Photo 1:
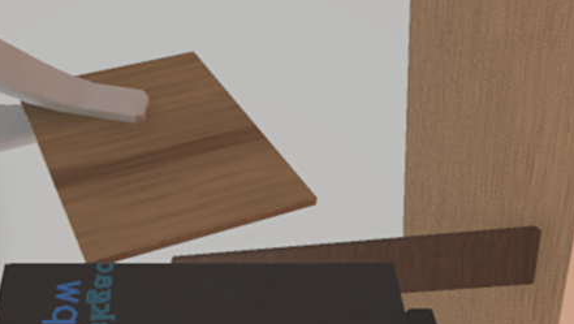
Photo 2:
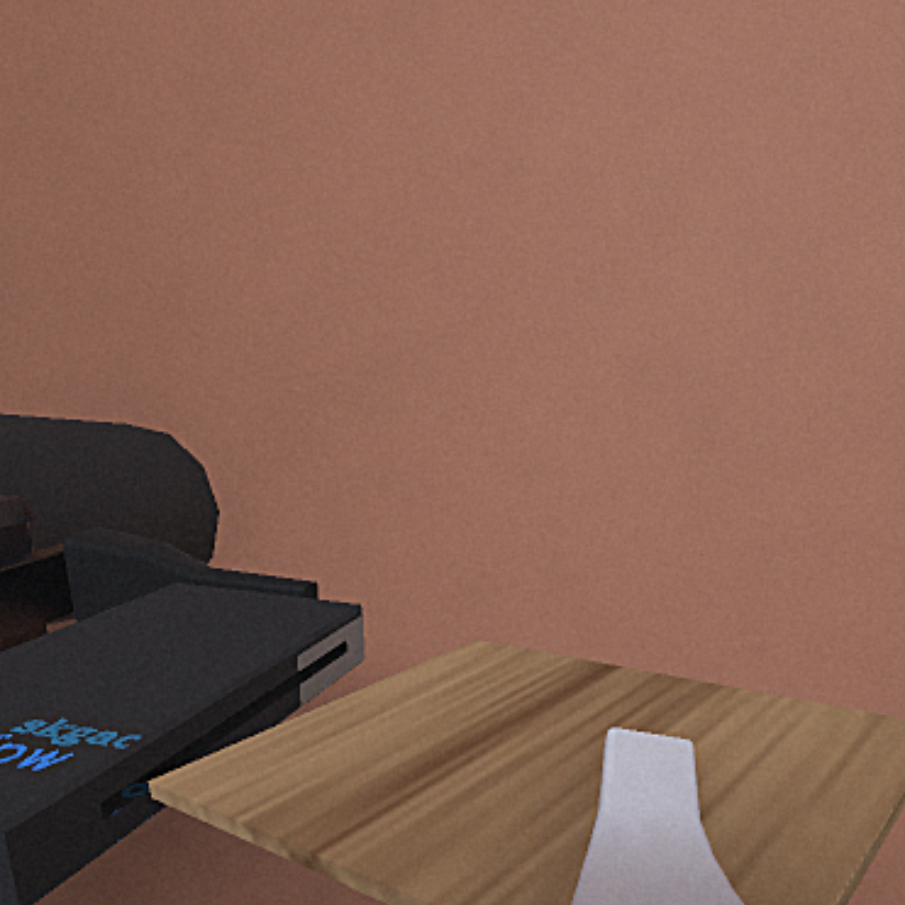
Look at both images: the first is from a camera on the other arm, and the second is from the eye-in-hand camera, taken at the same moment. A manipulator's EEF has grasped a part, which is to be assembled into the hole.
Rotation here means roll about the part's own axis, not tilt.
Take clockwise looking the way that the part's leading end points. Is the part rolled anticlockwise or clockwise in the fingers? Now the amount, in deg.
Anticlockwise, 3.5 deg
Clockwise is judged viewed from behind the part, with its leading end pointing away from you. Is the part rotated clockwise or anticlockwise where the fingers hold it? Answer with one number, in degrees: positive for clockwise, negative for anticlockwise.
-3.5
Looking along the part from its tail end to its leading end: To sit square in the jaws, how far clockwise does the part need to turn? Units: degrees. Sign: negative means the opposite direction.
3.5
